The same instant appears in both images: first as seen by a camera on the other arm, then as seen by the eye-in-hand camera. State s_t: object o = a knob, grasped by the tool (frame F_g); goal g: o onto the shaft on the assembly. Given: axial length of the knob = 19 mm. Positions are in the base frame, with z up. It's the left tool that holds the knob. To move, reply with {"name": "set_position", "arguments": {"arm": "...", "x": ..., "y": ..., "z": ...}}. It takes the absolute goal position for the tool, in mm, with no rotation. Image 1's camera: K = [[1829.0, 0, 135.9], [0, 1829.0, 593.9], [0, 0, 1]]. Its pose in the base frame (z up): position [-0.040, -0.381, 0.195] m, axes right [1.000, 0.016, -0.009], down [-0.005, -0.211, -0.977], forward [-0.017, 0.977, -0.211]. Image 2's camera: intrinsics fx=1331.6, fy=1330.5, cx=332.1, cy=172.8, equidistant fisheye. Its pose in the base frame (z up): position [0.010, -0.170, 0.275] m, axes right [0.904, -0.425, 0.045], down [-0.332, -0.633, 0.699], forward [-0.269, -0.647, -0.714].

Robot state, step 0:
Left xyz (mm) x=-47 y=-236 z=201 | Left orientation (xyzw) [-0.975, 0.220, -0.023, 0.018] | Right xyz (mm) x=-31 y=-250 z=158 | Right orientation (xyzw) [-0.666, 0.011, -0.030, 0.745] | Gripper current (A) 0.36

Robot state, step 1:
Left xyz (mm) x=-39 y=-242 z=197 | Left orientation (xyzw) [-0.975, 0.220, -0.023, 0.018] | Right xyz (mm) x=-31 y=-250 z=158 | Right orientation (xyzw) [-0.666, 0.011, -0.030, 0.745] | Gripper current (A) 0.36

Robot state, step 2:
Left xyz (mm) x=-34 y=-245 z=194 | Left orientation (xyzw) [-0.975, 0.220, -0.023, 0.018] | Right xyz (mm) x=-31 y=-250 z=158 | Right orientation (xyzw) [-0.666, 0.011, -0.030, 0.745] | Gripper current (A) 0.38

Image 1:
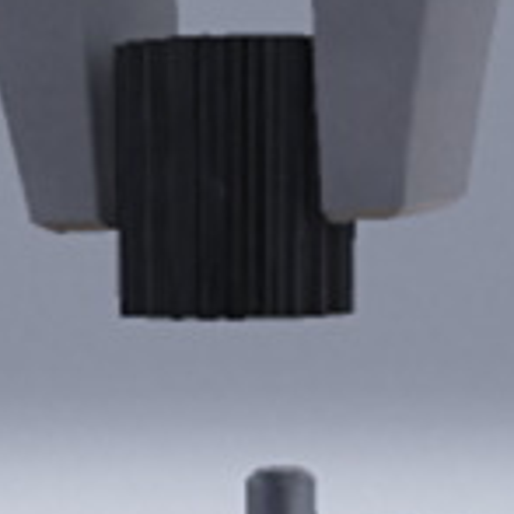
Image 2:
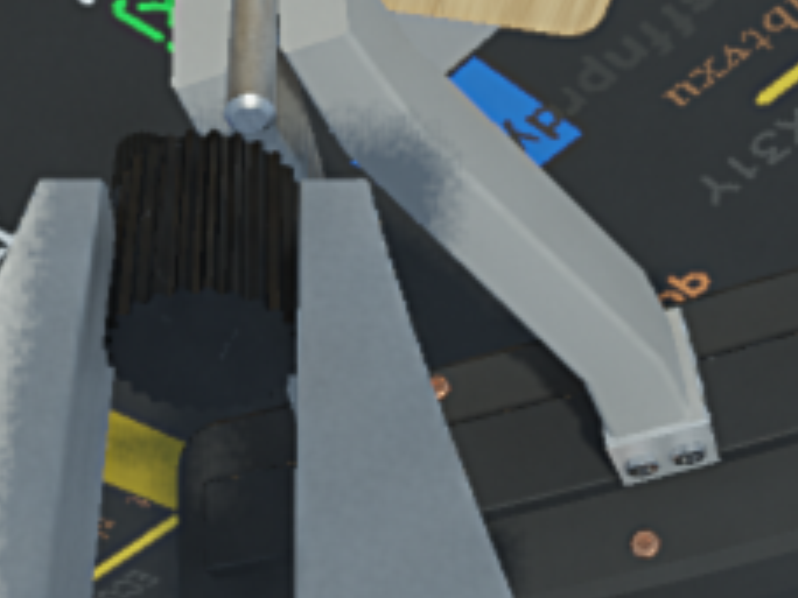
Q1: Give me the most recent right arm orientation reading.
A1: [-0.666, 0.011, -0.030, 0.745]
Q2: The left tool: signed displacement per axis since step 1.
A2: x=5 y=-3 z=-3
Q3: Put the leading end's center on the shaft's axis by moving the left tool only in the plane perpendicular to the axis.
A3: {"name": "set_position", "arguments": {"arm": "left", "x": -31, "y": -247, "z": 194}}
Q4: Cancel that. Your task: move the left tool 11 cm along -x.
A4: {"name": "set_position", "arguments": {"arm": "left", "x": -144, "y": -245, "z": 194}}
